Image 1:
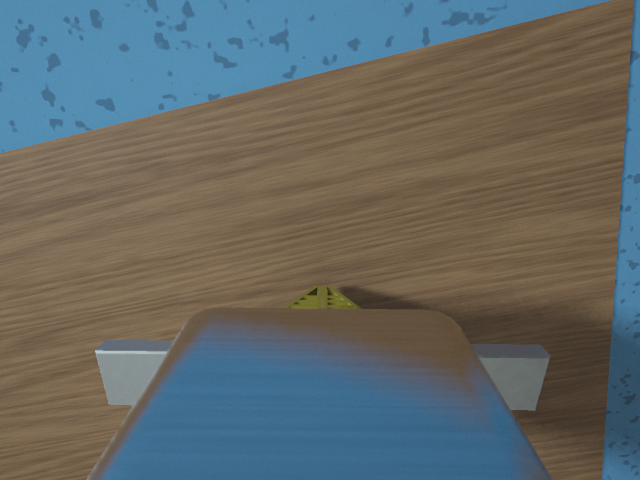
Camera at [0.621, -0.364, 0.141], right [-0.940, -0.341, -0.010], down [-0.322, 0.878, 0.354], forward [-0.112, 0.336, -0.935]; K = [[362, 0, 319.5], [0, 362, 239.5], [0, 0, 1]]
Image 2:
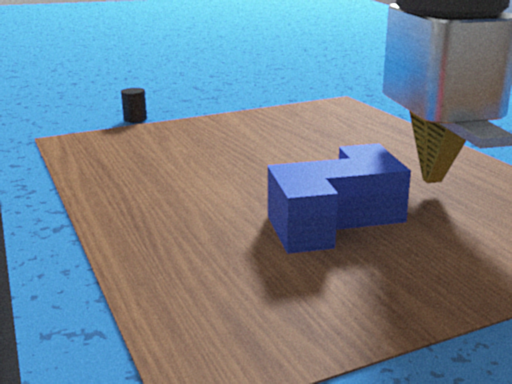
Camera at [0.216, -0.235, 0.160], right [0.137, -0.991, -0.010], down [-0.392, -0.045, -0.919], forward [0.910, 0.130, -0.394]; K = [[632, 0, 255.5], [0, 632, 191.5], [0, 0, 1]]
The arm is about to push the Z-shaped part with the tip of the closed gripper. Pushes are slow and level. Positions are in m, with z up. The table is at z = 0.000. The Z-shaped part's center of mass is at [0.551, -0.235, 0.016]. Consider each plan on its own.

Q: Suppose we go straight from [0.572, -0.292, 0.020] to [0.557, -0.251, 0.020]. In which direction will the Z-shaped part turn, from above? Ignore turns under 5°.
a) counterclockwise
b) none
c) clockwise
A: b

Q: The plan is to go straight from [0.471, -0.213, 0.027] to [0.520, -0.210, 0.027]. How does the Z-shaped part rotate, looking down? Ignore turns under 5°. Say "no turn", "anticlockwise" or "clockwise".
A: clockwise
